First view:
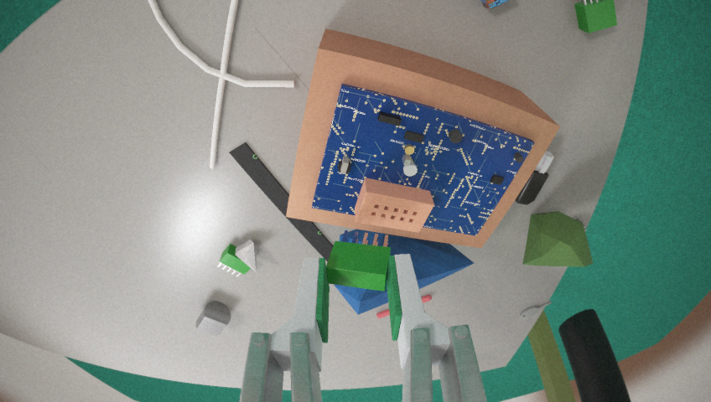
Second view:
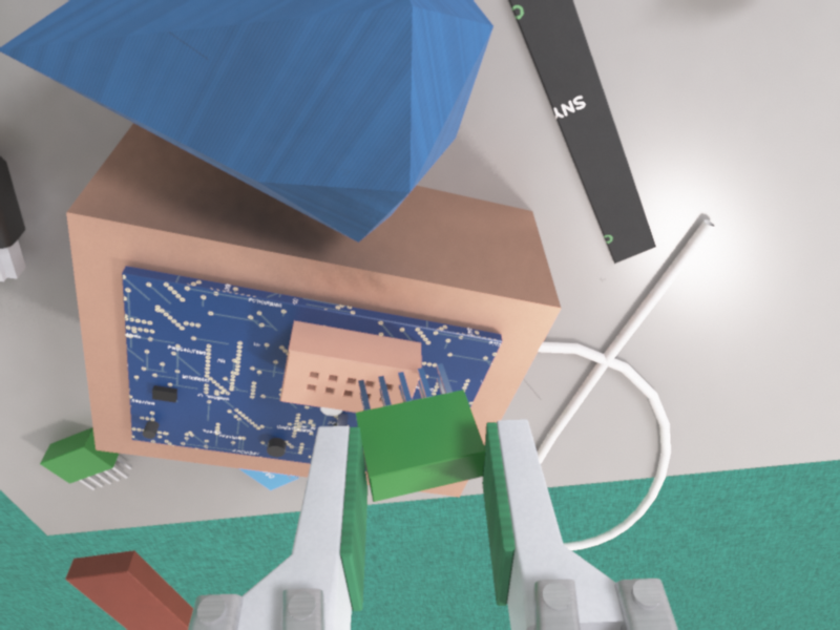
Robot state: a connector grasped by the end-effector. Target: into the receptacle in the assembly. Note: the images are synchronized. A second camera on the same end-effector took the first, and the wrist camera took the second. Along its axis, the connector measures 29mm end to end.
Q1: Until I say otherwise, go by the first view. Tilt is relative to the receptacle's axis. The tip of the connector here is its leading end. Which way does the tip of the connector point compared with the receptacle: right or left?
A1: Right
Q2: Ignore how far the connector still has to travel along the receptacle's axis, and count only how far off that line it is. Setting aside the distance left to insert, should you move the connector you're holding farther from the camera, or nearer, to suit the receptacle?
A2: Nearer
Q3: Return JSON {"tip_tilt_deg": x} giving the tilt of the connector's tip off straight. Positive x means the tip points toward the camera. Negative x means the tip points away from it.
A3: {"tip_tilt_deg": -6}
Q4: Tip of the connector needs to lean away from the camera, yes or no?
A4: No
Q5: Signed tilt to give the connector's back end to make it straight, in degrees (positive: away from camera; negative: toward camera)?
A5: +6°
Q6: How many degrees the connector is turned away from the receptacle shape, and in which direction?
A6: 16° counterclockwise
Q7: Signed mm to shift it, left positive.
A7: -16 mm
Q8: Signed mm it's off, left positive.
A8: 16 mm
